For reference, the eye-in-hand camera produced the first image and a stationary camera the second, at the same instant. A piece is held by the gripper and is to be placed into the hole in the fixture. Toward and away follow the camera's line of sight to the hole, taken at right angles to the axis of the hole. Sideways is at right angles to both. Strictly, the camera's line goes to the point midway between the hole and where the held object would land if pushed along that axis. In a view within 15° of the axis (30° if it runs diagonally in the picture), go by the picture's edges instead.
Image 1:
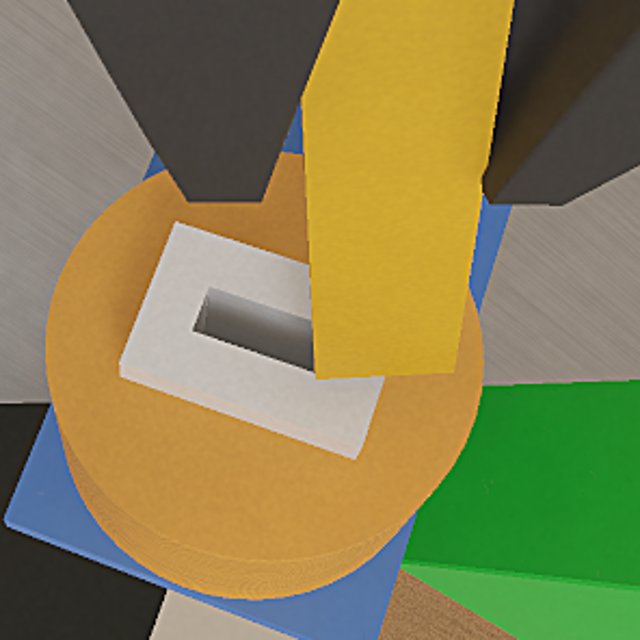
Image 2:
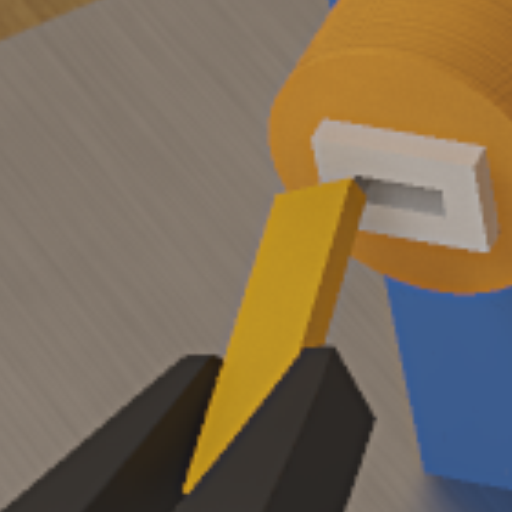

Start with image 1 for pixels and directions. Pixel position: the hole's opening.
(265, 330)
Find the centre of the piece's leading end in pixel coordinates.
(382, 356)
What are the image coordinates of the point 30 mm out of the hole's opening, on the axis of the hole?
(290, 221)
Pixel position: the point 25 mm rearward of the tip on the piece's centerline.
(387, 240)
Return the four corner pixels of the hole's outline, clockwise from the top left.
(209, 286), (338, 329), (322, 375), (192, 330)
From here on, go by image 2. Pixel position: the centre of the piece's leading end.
(321, 195)
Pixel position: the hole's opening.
(400, 196)
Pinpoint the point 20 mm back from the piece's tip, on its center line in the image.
(295, 282)
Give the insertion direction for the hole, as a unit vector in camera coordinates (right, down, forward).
[0.28, -0.71, 0.65]
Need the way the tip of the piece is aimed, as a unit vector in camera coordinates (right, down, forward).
[0.12, -0.78, 0.61]
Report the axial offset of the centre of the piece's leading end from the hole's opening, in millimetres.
2
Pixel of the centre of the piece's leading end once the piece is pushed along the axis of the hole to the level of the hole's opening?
(327, 185)
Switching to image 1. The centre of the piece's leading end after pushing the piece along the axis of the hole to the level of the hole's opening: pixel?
(378, 363)
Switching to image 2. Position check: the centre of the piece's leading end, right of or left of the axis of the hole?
left
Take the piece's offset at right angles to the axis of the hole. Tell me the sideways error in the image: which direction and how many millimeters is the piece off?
Left, 11 mm
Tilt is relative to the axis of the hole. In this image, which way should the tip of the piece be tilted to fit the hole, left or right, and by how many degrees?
Right, 11 degrees
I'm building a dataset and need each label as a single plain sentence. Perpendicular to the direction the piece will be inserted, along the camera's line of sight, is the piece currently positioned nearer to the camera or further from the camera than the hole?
It is positioned further from the camera.
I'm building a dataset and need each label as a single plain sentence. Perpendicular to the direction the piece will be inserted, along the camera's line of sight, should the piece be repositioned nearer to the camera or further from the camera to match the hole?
It should be repositioned nearer to the camera.
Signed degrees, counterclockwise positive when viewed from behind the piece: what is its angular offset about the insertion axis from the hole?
+21
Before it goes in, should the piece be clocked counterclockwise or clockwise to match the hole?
clockwise
